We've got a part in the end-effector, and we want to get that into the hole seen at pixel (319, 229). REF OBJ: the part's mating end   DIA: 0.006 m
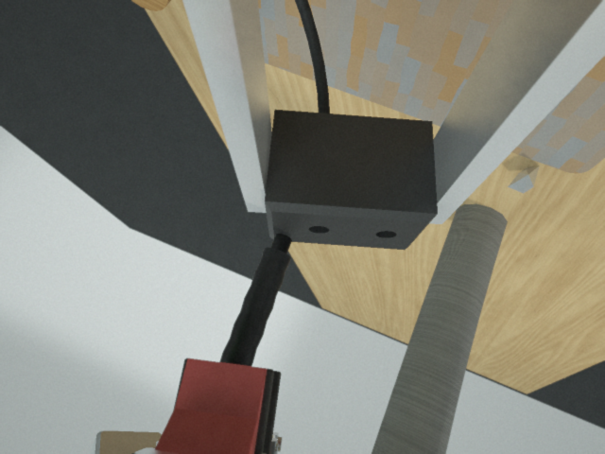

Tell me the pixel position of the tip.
[283, 237]
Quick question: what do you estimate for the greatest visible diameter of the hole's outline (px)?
21
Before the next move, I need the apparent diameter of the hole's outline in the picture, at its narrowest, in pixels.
7
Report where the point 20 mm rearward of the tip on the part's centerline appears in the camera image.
[263, 291]
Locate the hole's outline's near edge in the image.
[319, 226]
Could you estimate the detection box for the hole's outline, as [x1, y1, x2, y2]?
[308, 226, 329, 233]
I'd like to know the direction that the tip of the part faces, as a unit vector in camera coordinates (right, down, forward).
[0.32, -0.87, 0.38]
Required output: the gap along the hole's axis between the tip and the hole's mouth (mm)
0.9
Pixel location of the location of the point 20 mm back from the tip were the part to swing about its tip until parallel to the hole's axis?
[278, 295]
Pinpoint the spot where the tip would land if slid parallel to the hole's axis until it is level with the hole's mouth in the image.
[284, 235]
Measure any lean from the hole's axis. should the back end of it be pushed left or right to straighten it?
right
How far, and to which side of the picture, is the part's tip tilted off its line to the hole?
15° to the right
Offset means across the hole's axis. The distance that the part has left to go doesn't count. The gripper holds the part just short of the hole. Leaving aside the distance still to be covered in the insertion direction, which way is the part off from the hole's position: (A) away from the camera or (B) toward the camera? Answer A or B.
A
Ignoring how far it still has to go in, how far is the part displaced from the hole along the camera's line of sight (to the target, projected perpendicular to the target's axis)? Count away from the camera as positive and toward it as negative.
+7.5 mm
